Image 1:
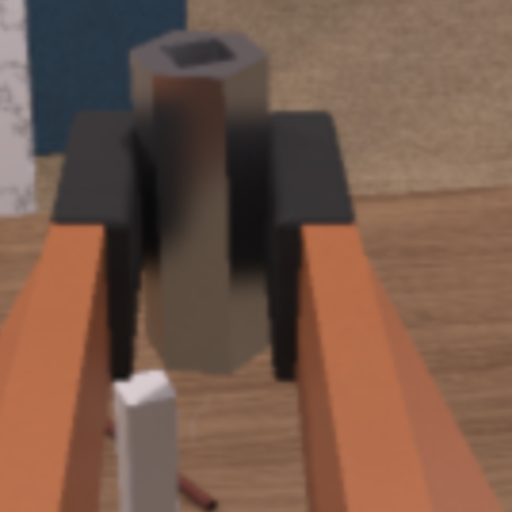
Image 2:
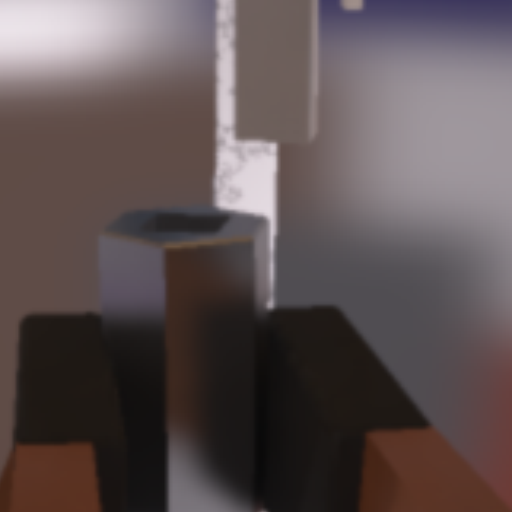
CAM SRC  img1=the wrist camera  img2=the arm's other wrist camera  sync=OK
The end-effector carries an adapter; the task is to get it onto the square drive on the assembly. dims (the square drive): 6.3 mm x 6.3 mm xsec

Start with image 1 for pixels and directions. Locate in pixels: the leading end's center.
(208, 343)
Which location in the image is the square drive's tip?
(144, 387)
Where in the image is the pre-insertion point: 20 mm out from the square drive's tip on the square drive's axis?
(140, 244)
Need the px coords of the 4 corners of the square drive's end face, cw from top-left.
(112, 378), (161, 369), (177, 396), (127, 405)
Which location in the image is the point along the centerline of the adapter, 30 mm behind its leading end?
(200, 114)
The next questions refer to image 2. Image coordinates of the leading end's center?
(185, 222)
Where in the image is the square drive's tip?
(275, 135)
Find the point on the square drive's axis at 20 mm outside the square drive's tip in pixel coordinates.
(269, 357)
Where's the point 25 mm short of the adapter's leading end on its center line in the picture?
(189, 491)
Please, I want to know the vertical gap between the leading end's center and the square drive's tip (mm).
7.1 mm
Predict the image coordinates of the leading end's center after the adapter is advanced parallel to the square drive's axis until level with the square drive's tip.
(185, 139)
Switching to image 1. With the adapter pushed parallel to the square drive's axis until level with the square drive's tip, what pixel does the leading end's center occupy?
(208, 392)
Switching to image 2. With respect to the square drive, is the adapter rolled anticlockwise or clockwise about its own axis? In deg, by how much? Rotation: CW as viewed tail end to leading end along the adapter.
Anticlockwise, 1 degree
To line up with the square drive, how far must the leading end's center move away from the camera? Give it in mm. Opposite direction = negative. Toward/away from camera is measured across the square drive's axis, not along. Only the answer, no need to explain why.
+2.4
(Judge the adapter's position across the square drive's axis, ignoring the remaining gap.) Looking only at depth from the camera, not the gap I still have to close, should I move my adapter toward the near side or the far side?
Toward the far side.
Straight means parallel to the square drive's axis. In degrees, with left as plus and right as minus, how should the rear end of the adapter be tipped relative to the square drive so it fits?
+2°
